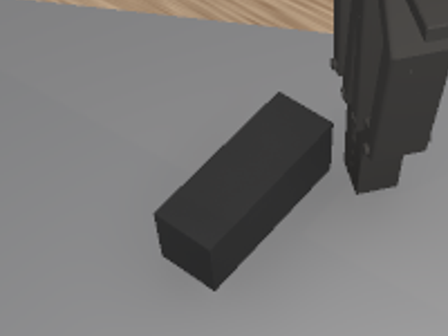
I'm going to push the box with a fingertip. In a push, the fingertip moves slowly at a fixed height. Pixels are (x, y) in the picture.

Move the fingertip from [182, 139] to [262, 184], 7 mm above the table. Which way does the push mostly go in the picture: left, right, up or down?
right

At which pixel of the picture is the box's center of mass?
[247, 189]

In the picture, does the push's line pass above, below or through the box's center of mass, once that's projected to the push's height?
Above it

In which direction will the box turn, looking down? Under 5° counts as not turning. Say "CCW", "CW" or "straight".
CW
